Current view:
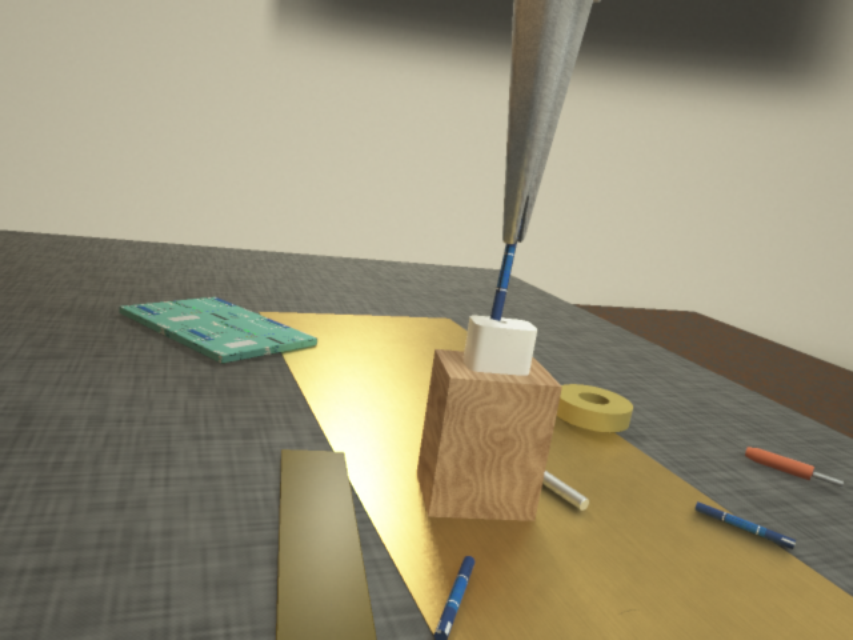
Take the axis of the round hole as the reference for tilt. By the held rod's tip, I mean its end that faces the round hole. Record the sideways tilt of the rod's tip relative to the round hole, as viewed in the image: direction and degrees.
Left, 2°
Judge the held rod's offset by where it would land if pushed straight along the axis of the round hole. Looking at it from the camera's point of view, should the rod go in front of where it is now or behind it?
behind
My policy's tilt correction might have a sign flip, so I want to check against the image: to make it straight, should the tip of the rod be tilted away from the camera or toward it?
The tip should be tilted away from the camera.
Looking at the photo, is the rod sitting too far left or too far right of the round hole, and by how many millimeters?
Too far left, 3.3 mm
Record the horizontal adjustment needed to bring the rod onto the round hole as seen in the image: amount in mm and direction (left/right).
3.3 mm right
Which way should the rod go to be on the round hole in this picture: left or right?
right
